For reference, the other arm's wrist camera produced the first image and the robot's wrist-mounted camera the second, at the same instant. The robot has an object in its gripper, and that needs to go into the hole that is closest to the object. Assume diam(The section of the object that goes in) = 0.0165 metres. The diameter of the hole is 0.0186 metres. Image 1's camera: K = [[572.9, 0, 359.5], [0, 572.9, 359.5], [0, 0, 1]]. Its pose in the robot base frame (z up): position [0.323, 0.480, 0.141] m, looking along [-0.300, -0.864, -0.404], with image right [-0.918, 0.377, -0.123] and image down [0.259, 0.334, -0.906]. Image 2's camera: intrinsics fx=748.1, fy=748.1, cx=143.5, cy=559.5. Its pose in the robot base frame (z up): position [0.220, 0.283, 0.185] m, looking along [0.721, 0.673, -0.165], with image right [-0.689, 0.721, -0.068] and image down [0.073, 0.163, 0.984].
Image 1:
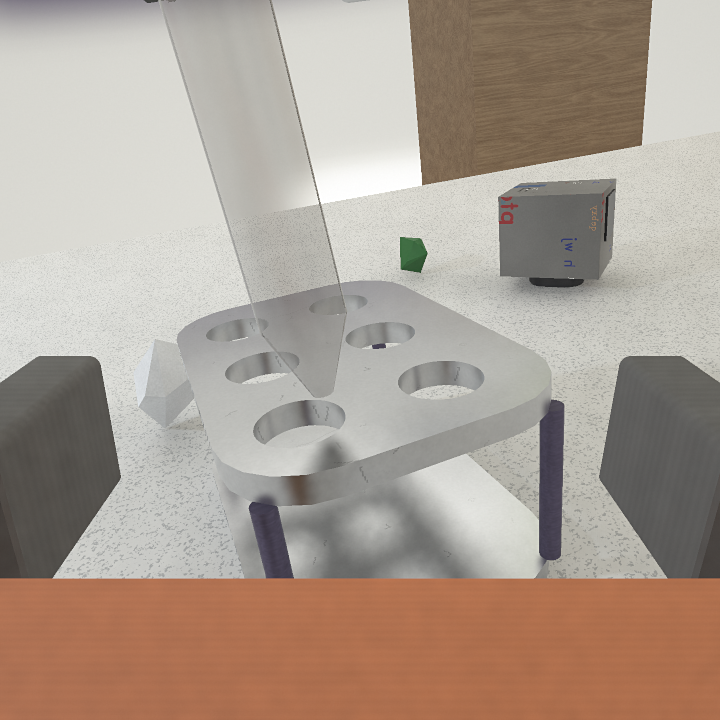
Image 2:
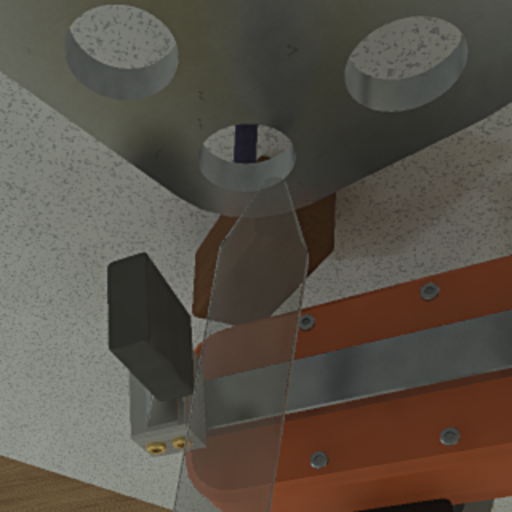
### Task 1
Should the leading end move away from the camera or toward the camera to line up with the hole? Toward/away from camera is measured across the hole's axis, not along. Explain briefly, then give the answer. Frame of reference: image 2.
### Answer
Image 2: leading end at [275, 184], hole at [246, 159]
Image 1: leading end at [323, 393], hole at [299, 422]
Let g be the gap along the axis, d the offset away from image 2's camera, and s the offset to the right in image 2
s ≈ 5.7 mm
In image 2 it looks 4.1 mm out along the axis: 0.79 g + 0.61 d - 0.01 s = 4.1
In image 1 it looks 4.6 mm out along the axis: 0.88 g - 0.43 d - 0.23 s = 4.6
Solving: g = 6.2 mm, d = -1.2 mm
Final answer: Away
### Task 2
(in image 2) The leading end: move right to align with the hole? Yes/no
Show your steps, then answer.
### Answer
Leading end at [275, 184], hole at [246, 159]
Gap along the axis ≈ 6.2 mm
Pushed straight in, it lands at [276, 154]
Its miss has a component of 30.2 px right
Scale that way ≈ 5.34 px/mm
Offset = 30.2 / 5.34 = 5.7 mm
Final answer: No
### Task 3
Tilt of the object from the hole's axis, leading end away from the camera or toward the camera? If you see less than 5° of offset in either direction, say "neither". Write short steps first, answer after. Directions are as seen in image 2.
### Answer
If it were straight, the object would be seen about 54° from end-on
It's seen about 53° from end-on
Its back end leans 54 - 53 = 1° toward the camera, so its leading end points away from the camera
Final answer: neither
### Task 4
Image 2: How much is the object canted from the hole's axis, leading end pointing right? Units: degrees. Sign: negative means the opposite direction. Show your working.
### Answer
Leading end at [275, 184]
50 mm back along its center line: [233, 437]
If it were straight, that would be at [264, 440]
The difference has a component of 30.8 px left
At about 5.74 px/mm, that's 30.8 / 5.74 = 5.4 mm
Its back end leans asin(5.4 / 50) = 6° that way, so its leading end points right
Final answer: 6
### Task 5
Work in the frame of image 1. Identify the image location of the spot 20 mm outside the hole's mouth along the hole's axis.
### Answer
[281, 328]
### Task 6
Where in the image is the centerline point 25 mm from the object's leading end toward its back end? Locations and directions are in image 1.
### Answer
[289, 268]
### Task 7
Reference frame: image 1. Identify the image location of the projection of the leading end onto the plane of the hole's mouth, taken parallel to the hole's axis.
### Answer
[327, 420]
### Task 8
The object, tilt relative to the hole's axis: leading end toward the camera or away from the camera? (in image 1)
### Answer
Toward
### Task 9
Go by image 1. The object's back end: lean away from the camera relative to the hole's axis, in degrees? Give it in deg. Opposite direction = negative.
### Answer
3
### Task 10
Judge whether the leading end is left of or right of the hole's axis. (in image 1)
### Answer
Right
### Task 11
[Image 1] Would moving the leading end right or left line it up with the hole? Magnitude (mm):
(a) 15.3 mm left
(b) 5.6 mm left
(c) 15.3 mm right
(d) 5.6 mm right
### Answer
b
